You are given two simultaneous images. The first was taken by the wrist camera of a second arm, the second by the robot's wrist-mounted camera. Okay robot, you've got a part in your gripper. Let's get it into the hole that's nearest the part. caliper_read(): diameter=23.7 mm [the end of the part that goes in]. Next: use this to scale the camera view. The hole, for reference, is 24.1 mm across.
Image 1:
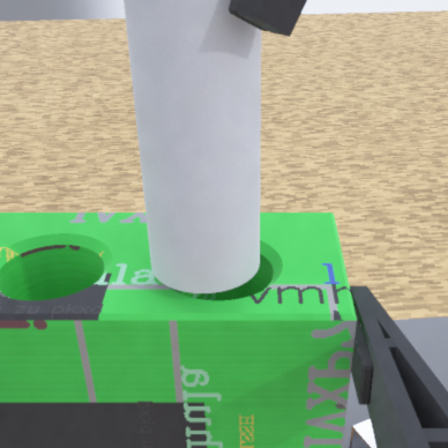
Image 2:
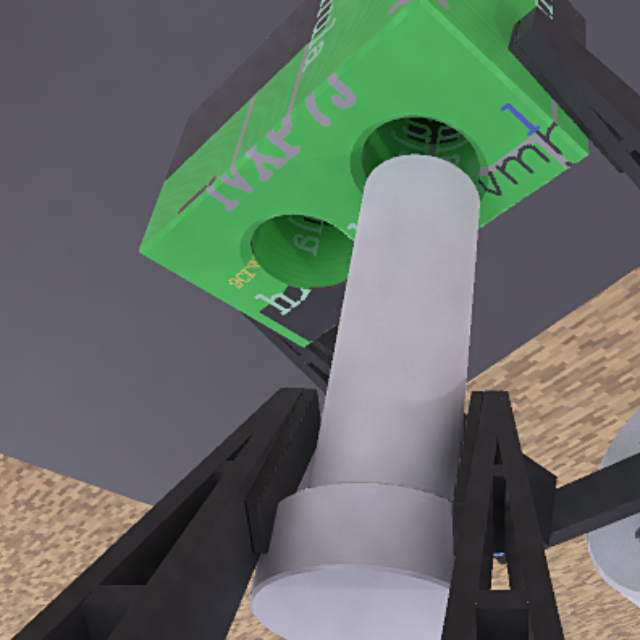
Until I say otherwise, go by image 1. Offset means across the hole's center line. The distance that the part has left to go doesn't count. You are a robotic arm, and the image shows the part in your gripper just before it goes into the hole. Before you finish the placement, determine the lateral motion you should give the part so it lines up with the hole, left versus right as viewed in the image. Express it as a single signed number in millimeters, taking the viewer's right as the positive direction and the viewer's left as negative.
+3.3 mm
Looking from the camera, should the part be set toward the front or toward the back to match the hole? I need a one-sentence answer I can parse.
It should be set toward the back.
